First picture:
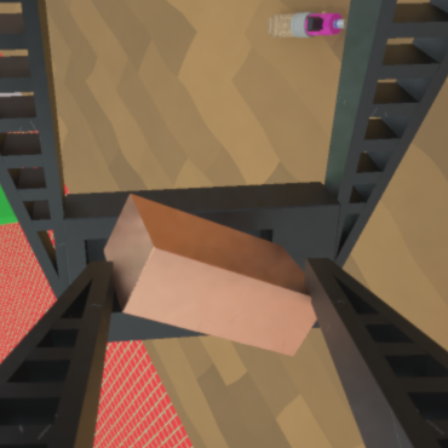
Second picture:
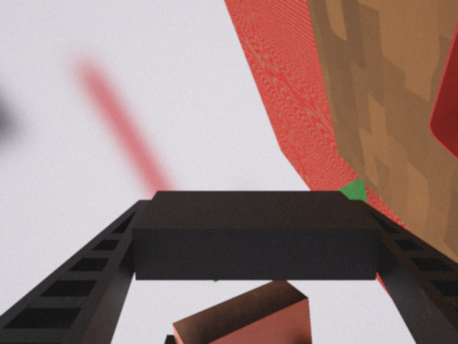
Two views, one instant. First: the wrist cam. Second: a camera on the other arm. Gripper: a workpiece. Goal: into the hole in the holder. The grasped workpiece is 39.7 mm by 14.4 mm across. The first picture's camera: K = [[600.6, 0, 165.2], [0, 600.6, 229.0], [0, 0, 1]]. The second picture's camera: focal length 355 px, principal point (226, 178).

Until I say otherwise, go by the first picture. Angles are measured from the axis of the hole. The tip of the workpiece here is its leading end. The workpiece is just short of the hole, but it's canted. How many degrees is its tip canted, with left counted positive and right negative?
+7°
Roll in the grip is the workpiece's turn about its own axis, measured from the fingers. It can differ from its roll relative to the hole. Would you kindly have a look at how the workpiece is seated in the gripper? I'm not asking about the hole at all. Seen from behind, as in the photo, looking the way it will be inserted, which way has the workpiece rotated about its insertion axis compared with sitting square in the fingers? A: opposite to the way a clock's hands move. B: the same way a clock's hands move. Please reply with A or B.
B
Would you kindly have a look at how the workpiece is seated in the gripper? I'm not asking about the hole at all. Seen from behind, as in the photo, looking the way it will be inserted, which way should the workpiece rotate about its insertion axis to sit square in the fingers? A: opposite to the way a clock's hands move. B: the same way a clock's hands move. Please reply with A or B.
A
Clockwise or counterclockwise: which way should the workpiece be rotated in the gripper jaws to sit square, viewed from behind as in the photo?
Counterclockwise
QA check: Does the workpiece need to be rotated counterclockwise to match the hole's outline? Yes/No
Yes
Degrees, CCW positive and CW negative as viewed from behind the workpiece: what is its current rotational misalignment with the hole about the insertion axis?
-26°
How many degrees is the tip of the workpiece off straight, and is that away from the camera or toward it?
4°, toward the camera
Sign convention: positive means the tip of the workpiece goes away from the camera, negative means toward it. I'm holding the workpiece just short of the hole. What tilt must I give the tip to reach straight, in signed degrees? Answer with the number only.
4
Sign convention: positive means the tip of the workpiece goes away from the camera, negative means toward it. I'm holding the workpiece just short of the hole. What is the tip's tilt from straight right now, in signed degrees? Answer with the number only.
-4
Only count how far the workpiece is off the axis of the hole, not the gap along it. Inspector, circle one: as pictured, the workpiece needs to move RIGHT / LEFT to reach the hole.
Left
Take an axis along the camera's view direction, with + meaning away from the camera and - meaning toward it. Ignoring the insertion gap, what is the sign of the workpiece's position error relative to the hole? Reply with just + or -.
-
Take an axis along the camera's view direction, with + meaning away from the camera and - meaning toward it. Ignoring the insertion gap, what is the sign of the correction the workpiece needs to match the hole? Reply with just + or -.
+
